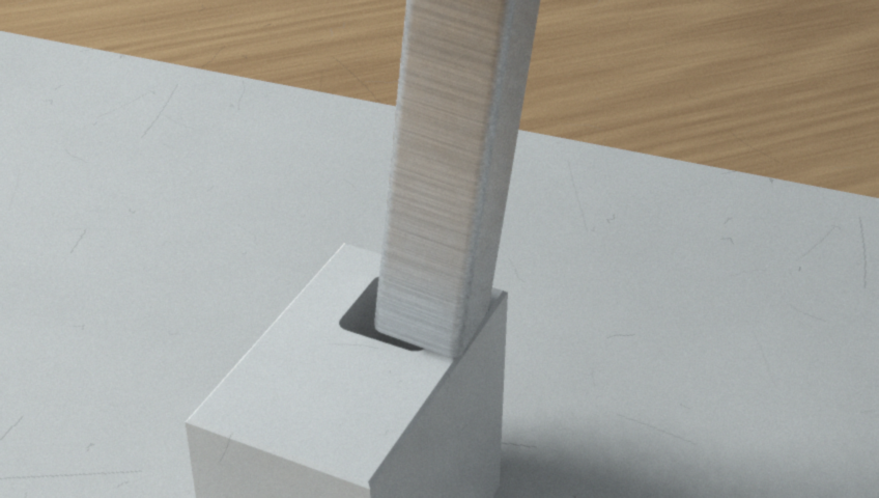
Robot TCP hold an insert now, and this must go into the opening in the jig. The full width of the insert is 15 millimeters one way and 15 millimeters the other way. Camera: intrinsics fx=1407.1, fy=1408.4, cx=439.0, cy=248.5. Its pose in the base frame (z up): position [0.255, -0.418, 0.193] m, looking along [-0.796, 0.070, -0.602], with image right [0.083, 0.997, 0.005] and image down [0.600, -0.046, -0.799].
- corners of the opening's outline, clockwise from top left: (378, 272), (462, 298), (421, 354), (334, 326)
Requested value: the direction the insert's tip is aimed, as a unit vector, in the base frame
[-0.05, -0.09, -0.99]
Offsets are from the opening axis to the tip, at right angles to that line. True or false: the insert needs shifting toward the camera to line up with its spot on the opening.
False
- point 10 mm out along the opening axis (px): (398, 263)
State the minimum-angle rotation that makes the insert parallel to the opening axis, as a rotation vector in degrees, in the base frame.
[5, -3, 0]
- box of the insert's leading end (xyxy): [370, 274, 492, 360]
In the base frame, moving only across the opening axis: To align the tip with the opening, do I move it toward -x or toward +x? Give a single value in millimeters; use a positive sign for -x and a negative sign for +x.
3.0
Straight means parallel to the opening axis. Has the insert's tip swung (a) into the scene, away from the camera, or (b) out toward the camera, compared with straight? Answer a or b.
a
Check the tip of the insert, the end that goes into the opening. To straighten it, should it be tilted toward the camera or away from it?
Toward the camera
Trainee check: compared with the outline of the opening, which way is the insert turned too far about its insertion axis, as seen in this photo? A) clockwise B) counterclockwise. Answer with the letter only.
B
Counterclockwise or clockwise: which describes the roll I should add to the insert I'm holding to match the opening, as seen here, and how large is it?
Clockwise, 3°.
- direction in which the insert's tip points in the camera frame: [-0.10, 0.77, 0.63]
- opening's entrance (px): (399, 312)
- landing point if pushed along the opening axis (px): (432, 322)
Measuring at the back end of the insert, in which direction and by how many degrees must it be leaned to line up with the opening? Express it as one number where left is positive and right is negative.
+6°
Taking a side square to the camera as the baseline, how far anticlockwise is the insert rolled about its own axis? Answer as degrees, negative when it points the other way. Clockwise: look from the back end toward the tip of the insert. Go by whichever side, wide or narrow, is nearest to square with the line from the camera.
-18
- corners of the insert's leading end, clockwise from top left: (408, 274), (492, 304), (457, 360), (370, 328)
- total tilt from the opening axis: 6°
